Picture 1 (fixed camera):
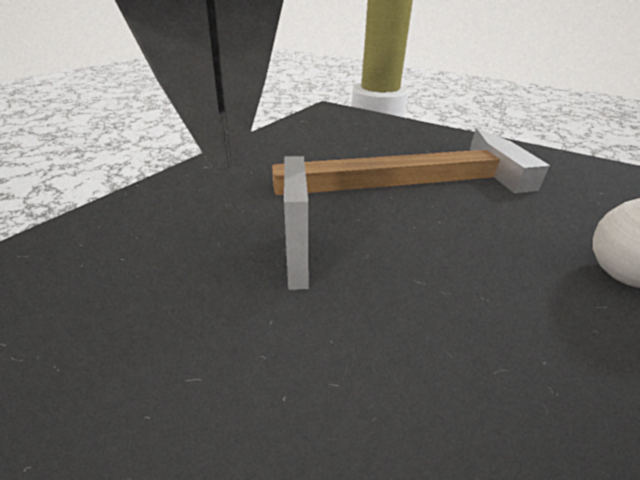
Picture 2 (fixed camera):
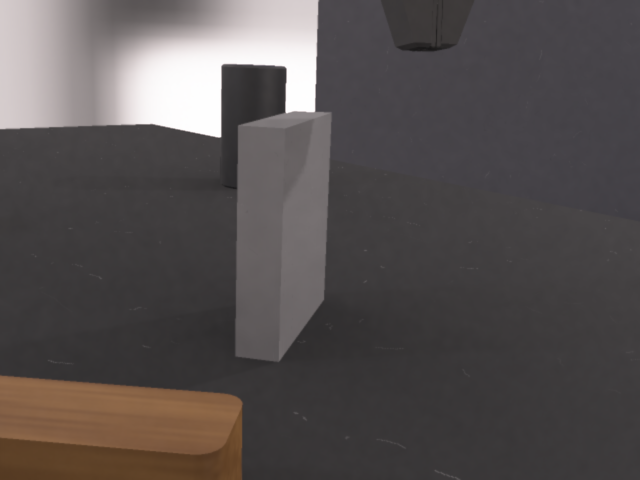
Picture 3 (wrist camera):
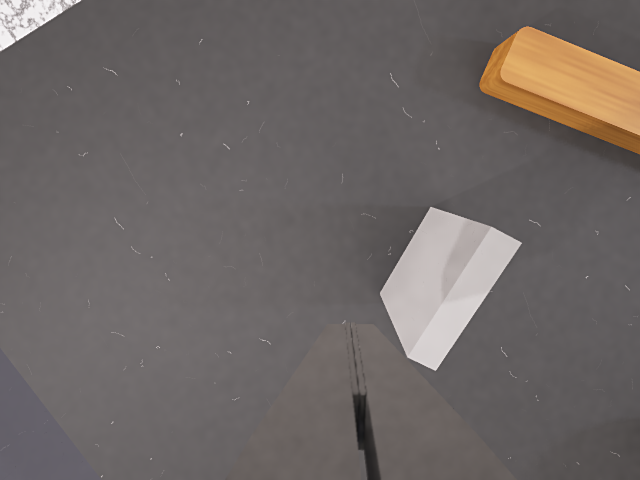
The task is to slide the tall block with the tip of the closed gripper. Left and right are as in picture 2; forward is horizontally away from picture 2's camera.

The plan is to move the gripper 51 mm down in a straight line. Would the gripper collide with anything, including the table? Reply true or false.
false
